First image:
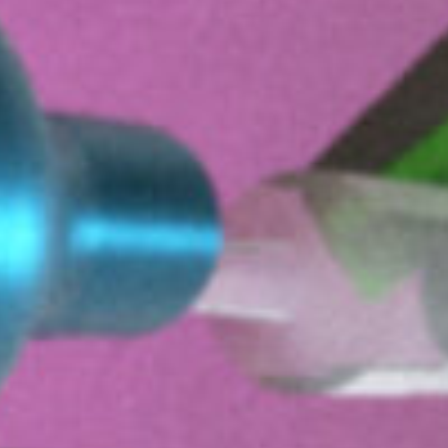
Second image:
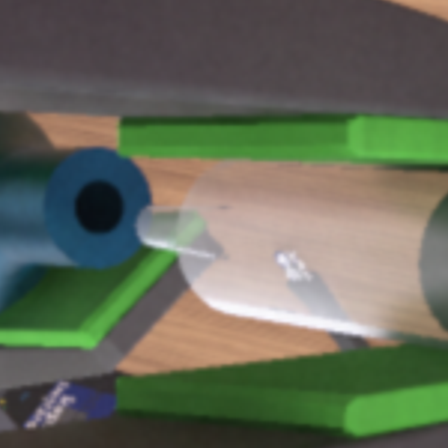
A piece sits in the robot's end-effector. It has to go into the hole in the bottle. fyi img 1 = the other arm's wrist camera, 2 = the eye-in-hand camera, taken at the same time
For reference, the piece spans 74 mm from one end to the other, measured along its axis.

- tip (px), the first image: (179, 274)
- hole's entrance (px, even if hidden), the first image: (122, 229)
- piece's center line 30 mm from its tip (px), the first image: (428, 289)
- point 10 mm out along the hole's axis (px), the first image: (217, 234)
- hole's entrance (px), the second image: (99, 207)
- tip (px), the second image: (154, 225)
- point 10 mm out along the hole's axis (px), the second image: (162, 209)
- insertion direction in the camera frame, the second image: [-0.62, -0.01, 0.79]
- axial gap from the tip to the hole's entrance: 6 mm
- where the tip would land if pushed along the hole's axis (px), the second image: (115, 223)
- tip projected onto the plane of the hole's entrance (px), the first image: (118, 272)
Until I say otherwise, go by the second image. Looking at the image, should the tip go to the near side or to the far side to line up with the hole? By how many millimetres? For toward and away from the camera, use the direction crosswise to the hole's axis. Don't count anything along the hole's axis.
near side, 1 mm
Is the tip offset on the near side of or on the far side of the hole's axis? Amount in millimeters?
far side, 1 mm
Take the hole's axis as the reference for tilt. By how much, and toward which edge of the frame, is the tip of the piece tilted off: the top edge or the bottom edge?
2° toward the top edge
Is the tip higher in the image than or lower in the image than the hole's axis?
lower
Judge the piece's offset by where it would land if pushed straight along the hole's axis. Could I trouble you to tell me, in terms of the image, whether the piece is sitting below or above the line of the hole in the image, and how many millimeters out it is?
Below, 1 mm
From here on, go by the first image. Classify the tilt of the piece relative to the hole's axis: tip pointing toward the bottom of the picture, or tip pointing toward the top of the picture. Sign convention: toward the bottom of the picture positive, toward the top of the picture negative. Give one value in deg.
-1
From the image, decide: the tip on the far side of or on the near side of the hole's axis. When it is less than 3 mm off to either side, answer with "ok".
ok
